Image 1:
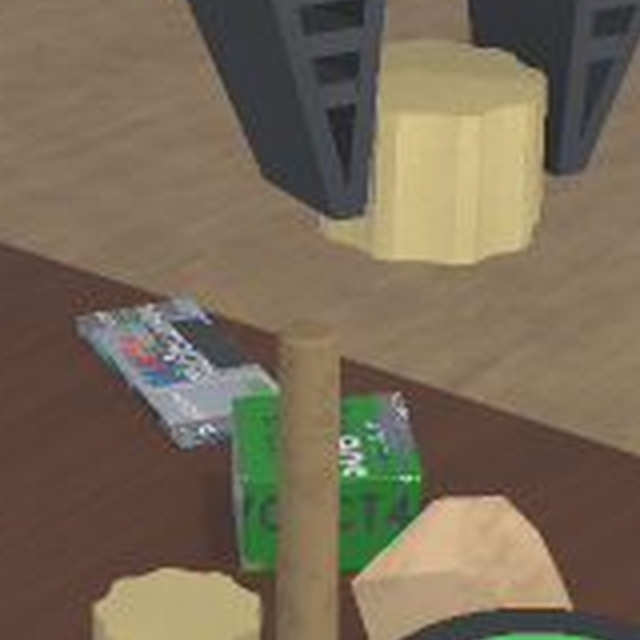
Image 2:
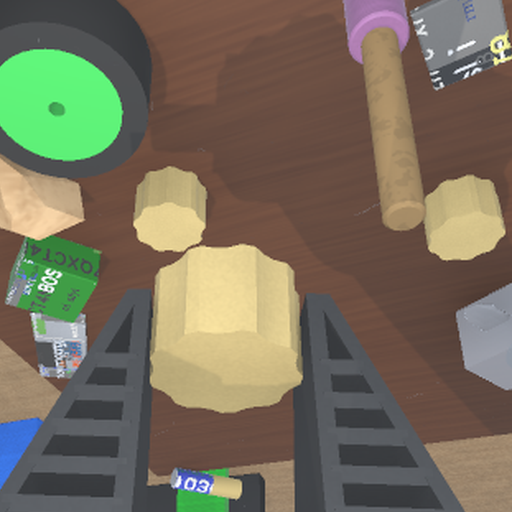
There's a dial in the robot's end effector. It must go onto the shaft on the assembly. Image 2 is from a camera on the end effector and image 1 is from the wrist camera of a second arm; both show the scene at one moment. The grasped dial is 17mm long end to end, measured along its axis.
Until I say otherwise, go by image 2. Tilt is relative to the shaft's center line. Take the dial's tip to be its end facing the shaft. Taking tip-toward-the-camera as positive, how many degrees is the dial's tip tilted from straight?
-2 degrees

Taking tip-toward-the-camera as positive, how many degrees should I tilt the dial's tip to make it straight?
2 degrees

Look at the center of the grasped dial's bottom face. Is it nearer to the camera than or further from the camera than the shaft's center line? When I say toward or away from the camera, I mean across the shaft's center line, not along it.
further

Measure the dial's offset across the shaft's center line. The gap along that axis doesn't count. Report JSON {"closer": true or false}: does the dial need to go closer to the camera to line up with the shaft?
{"closer": true}
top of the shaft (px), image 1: (309,329)
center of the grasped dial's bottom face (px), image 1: (425,220)
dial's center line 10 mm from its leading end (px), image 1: (429,136)
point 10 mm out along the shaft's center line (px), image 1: (310,236)
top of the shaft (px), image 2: (404,219)
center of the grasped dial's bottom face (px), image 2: (225,292)
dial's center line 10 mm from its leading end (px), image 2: (224,339)
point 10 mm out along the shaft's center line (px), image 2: (412,271)
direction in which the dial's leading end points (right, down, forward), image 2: [0.04, -0.87, 0.49]
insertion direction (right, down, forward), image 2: [0.04, -0.89, 0.46]
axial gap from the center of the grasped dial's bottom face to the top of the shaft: 0.5 mm
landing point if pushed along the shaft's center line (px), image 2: (225,290)
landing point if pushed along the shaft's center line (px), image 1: (425,225)
